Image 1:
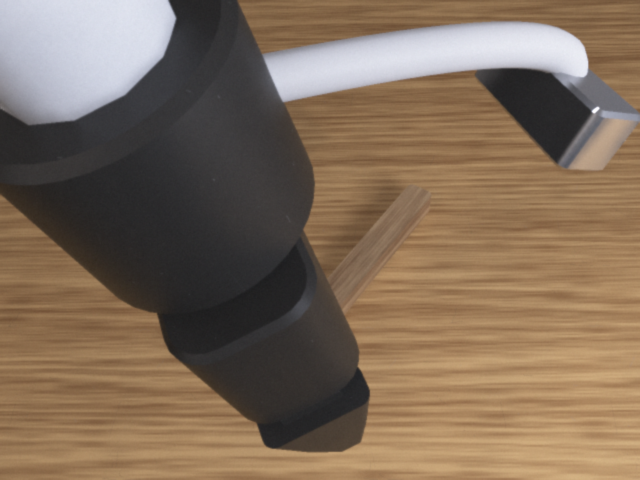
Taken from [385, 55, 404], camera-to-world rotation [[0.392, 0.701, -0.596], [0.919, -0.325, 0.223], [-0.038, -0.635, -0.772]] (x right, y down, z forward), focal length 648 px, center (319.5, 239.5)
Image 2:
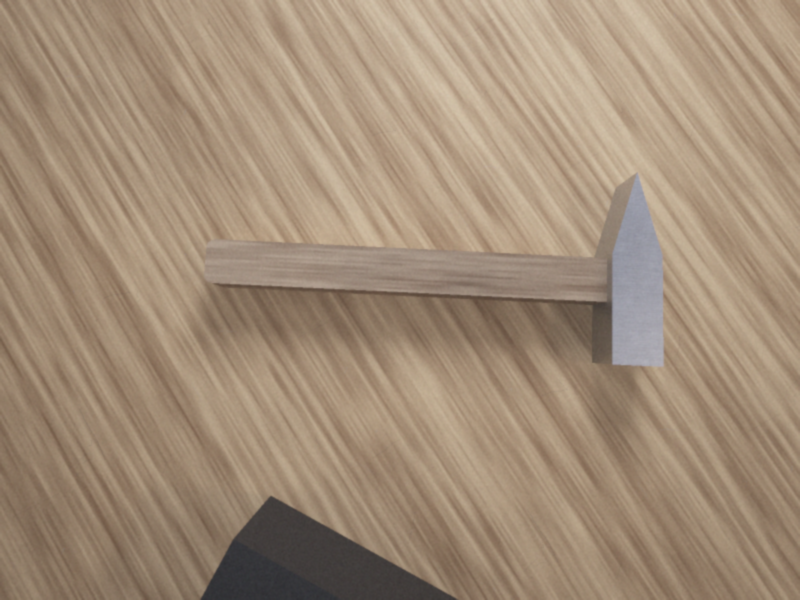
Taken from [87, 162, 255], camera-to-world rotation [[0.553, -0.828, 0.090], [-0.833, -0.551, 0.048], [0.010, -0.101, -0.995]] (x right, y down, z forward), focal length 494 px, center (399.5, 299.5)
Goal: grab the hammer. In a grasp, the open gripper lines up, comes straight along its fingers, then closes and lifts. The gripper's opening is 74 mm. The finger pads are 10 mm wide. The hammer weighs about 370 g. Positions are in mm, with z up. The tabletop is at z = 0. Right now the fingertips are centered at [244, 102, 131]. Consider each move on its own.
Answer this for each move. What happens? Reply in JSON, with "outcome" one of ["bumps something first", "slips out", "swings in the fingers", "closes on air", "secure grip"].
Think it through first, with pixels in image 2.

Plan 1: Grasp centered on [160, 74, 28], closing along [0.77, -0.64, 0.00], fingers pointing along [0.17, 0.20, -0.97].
Open fingertips: [566, 347] and [716, 301]
Their height above the table: 28 mm
Way in: clear.
Between the pads: nothing. They close 3 mm short of it.
Answer: {"outcome": "closes on air"}

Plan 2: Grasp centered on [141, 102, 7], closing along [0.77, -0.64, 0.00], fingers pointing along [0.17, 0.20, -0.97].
Open fingertips: [484, 350] and [623, 307]
Their height above the table: 7 mm
Way in: a finger hits the hammer at [647, 323].
Answer: {"outcome": "bumps something first"}
